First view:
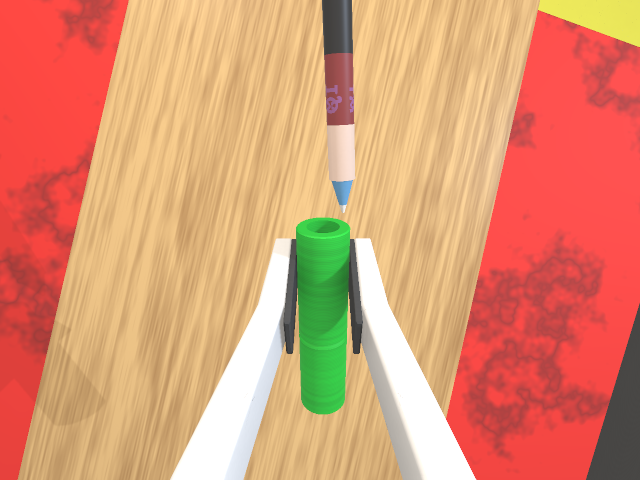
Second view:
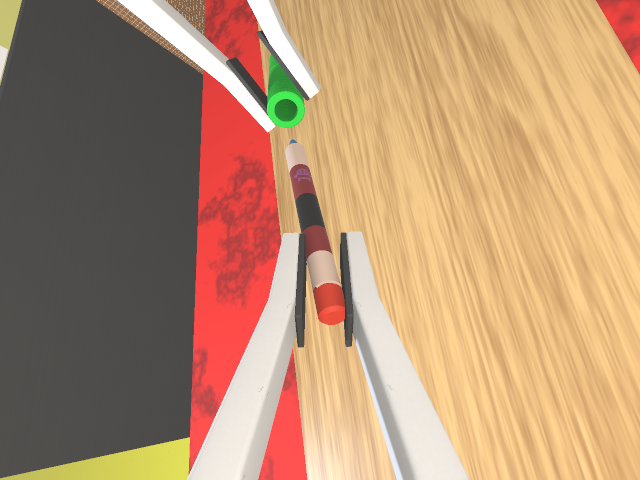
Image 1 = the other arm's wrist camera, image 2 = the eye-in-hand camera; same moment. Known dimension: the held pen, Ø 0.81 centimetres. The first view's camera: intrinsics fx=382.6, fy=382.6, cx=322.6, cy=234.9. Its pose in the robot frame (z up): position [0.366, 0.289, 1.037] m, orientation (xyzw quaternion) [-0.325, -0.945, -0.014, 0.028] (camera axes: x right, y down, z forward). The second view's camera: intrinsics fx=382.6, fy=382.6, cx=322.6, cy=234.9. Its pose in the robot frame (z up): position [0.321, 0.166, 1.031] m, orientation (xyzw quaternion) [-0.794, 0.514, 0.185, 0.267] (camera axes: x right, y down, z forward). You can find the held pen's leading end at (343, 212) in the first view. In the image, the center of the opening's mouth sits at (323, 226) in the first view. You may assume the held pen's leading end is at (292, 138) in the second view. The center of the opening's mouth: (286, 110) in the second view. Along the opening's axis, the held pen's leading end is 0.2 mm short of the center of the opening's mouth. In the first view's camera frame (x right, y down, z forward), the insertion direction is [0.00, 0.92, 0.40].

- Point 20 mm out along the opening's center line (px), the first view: (323, 157)
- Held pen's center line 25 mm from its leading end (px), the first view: (340, 130)
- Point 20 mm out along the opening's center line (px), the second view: (286, 132)
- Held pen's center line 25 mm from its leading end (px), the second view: (299, 170)
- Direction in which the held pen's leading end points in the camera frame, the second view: [-0.17, -0.67, 0.72]
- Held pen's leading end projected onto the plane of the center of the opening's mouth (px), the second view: (291, 138)
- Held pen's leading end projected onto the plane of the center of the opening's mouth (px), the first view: (343, 213)
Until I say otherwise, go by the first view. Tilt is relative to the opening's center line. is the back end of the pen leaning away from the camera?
yes
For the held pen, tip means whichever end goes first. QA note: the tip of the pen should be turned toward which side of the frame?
Left
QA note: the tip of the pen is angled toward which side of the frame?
Right
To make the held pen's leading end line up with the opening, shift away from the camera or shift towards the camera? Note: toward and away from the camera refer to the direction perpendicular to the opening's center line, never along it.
Towards
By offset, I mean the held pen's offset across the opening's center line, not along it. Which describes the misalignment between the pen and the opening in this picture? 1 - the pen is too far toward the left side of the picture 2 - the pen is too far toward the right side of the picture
2
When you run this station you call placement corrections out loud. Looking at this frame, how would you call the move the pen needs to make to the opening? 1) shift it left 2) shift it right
1
